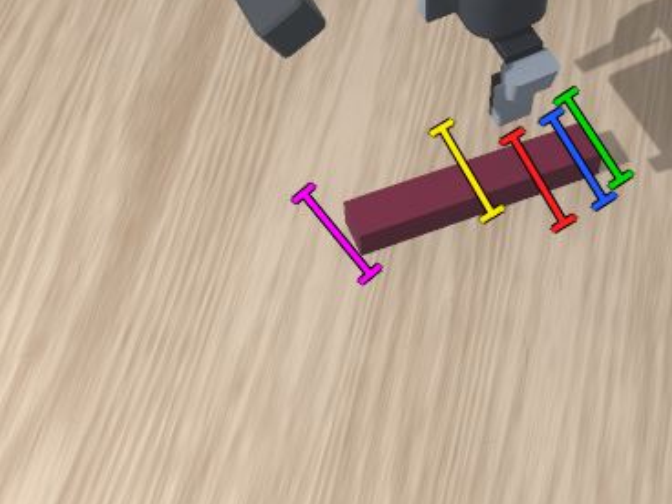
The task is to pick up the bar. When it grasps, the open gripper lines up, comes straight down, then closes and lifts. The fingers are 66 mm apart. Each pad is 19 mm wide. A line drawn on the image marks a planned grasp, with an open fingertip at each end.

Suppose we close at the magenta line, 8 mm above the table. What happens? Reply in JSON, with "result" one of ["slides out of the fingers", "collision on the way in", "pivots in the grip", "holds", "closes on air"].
{"result": "slides out of the fingers"}
